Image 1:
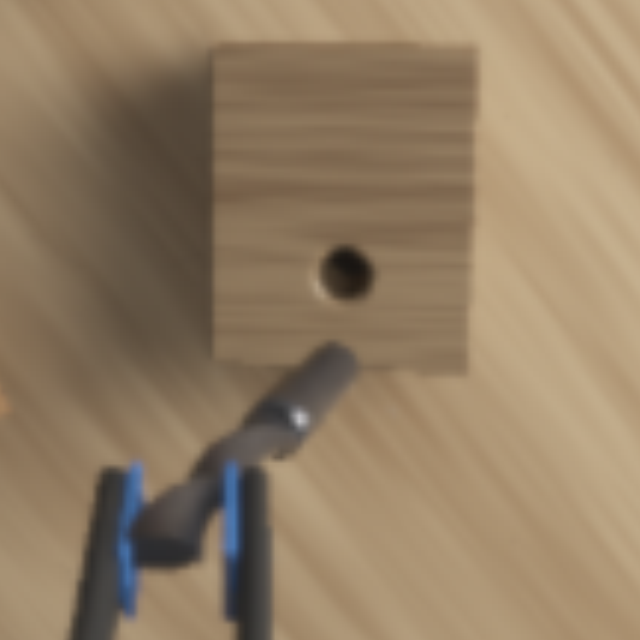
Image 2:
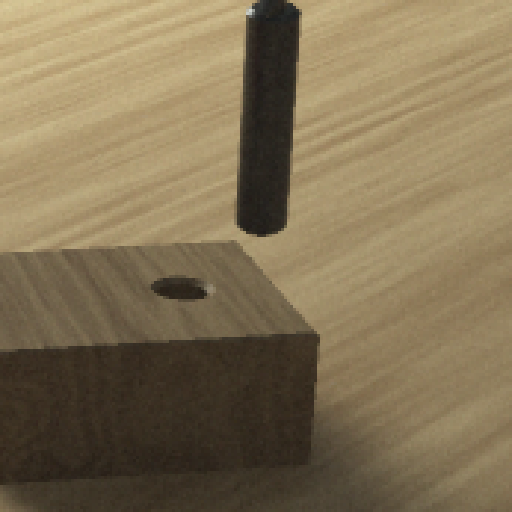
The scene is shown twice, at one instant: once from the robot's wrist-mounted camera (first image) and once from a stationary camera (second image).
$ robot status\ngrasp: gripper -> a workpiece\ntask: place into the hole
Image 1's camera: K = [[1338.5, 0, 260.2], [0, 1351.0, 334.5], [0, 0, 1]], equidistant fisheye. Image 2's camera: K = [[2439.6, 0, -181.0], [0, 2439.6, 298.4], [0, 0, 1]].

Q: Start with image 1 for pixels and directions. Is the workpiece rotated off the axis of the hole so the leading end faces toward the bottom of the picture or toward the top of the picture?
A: down

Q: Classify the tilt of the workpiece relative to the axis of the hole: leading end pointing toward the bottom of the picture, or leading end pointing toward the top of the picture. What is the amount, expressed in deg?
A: down, 3.0°

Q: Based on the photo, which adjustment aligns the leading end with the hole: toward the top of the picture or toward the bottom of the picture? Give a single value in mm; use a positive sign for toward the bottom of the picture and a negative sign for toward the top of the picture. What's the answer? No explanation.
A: -15

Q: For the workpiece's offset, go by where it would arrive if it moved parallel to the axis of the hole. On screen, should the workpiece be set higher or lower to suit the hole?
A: higher

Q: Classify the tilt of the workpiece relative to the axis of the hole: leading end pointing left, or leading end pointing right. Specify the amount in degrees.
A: right, 7.0°

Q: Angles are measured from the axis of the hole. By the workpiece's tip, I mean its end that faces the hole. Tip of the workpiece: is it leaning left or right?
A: Right.

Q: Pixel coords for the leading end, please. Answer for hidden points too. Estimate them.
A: (333, 367)

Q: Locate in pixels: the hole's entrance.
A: (343, 275)

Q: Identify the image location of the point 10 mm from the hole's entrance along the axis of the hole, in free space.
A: (339, 287)

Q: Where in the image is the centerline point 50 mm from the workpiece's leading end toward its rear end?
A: (266, 438)

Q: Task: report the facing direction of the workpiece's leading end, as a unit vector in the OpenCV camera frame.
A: [0.26, -0.19, 0.95]

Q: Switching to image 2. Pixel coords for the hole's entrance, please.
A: (182, 288)

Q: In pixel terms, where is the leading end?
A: (260, 226)

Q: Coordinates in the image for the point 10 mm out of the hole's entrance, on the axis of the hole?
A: (185, 239)

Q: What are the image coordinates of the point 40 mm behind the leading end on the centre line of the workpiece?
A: (272, 34)

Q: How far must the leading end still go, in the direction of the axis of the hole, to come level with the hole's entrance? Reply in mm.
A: 12 mm

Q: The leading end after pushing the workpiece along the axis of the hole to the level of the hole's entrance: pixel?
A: (256, 285)

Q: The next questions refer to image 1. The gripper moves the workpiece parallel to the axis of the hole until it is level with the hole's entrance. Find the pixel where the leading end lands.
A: (339, 350)

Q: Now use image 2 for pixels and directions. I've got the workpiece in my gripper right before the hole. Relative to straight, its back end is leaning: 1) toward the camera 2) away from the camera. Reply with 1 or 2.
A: 1

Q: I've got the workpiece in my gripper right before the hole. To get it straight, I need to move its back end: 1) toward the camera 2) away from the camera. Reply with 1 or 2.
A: 2
